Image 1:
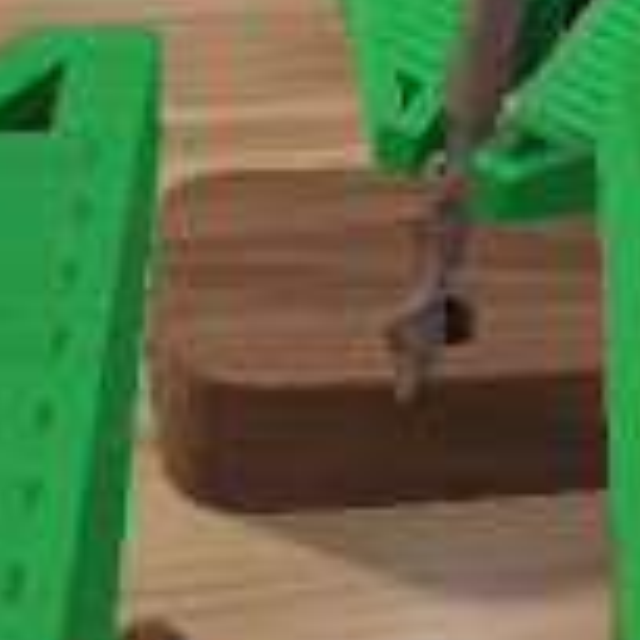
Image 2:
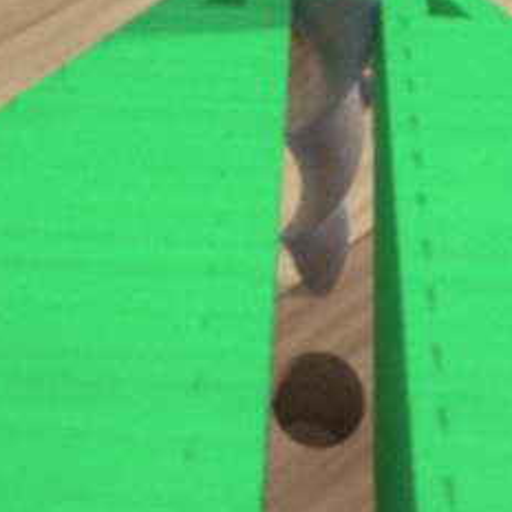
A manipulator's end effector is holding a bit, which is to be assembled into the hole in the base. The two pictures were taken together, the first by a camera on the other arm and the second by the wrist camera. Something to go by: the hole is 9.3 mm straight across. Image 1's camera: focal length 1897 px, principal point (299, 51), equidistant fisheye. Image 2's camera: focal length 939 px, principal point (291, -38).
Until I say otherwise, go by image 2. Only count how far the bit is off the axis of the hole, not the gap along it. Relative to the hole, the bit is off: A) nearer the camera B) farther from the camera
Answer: B
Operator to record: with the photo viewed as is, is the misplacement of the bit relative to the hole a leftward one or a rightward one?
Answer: Leftward
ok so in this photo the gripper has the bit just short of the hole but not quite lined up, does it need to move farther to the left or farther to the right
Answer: farther to the right
